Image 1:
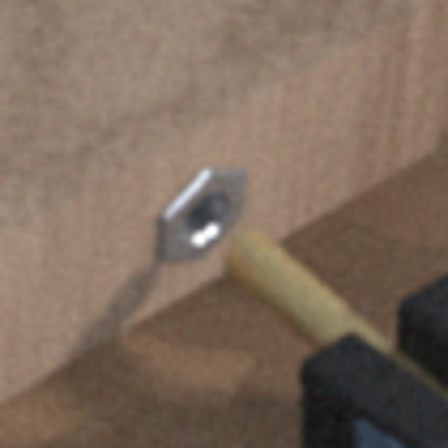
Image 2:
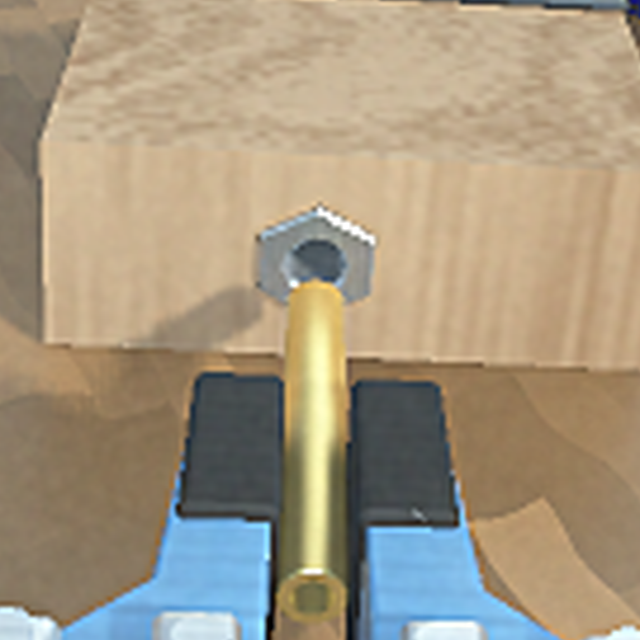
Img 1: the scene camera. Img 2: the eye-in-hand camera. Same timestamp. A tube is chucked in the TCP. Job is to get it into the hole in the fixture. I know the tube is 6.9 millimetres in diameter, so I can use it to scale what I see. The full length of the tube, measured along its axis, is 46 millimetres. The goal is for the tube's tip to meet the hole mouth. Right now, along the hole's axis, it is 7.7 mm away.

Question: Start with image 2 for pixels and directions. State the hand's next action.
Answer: It's lined up and straight, so push it straight in.
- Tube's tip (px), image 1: (243, 251)
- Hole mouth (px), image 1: (205, 217)
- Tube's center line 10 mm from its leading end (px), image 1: (294, 296)
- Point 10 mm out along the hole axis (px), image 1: (255, 261)
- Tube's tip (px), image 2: (315, 304)
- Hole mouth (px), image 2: (316, 266)
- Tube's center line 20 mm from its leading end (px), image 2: (314, 414)
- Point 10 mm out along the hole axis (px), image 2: (315, 315)
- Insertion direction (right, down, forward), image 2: [-0.02, -0.43, 0.90]
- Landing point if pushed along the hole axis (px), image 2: (316, 267)
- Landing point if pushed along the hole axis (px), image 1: (205, 218)
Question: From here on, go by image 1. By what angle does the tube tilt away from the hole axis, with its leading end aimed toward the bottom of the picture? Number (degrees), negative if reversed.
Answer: 0
